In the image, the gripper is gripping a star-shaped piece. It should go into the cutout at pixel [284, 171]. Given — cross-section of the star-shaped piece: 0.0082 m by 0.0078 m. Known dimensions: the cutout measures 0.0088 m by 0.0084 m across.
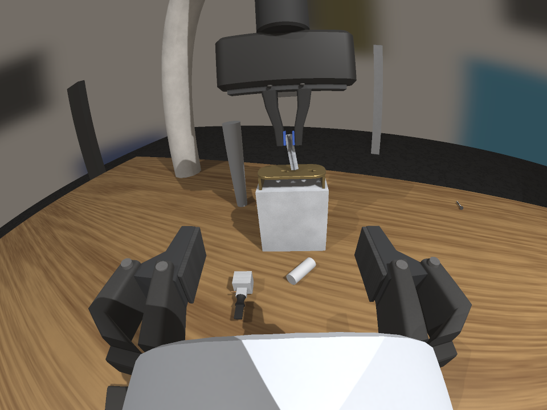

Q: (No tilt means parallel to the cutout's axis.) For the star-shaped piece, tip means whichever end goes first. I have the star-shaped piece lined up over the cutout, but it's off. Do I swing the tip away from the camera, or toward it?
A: Away from the camera.

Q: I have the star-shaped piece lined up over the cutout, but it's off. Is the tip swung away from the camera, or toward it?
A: Toward the camera.

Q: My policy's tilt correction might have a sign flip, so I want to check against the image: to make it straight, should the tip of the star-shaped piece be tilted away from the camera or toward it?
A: The tip should be tilted away from the camera.

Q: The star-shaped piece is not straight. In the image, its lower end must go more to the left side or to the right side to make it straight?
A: left

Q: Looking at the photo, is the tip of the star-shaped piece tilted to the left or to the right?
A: To the right.

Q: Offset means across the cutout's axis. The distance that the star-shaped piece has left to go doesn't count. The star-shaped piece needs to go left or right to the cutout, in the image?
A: Left

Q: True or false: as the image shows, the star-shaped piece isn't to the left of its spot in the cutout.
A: True

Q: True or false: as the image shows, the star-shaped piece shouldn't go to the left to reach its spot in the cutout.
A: False
